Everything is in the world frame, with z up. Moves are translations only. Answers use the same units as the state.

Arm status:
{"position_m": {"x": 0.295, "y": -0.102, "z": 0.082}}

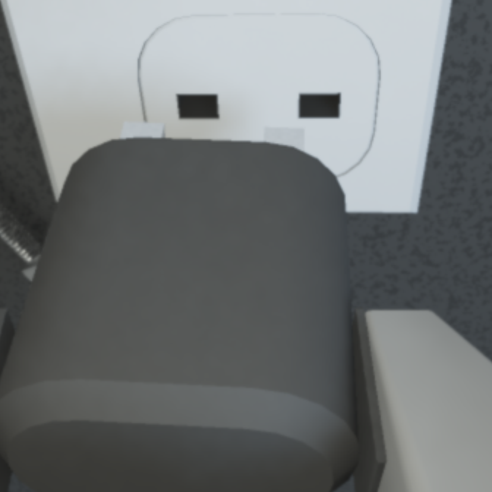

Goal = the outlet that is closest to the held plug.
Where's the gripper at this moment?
{"x": 0.295, "y": -0.102, "z": 0.082}

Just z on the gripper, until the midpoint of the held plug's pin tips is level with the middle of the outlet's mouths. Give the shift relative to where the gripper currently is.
{"x": 0.000, "y": 0.000, "z": -0.019}

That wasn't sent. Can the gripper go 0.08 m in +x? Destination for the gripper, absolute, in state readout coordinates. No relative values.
{"x": 0.375, "y": -0.102, "z": 0.082}
